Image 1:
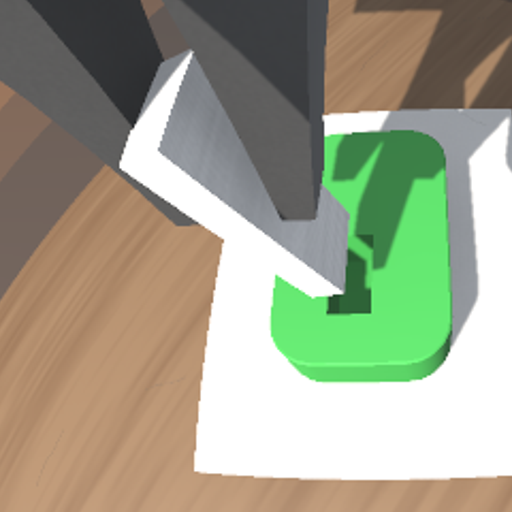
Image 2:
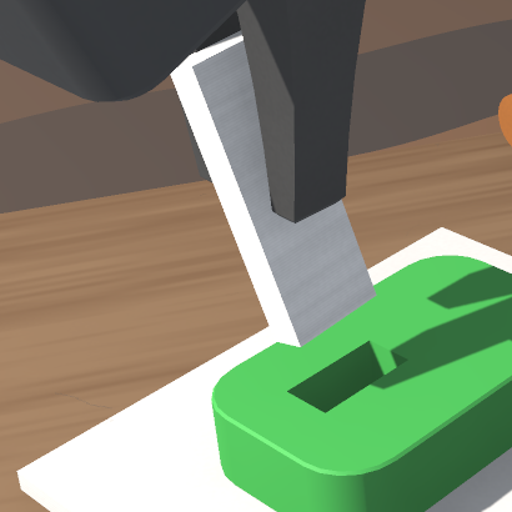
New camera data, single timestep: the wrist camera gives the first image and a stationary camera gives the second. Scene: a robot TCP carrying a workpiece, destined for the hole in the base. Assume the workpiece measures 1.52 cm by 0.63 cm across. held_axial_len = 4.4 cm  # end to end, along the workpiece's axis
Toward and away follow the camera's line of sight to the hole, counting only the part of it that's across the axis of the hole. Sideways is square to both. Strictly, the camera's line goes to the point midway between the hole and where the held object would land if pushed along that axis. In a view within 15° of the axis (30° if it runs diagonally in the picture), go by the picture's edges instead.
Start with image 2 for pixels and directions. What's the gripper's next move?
Tilt the workpiece's rear end 14° to the right and 9° toward the viewer, pivoting on its leading end. Move the workpiece 2.4 mm to the right. Then push it straight in.
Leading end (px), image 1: (330, 254)
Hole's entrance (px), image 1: (350, 273)
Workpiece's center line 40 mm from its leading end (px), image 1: (177, 122)
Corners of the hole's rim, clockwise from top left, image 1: (332, 236), (373, 234), (370, 313), (326, 314)
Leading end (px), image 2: (326, 318)
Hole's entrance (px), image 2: (348, 375)
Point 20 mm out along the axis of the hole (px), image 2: (337, 261)
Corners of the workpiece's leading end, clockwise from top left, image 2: (275, 341), (350, 290), (376, 295), (300, 347)
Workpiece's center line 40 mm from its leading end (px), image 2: (232, 69)
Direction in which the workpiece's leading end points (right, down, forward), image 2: [0.31, 0.90, 0.31]
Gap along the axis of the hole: 10.4 mm
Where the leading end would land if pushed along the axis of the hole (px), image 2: (332, 376)
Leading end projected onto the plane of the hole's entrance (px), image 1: (341, 280)
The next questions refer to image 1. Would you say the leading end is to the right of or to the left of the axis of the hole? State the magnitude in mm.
Left, 2.2 mm
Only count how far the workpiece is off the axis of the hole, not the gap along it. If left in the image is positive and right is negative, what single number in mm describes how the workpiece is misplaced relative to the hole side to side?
+2.2 mm
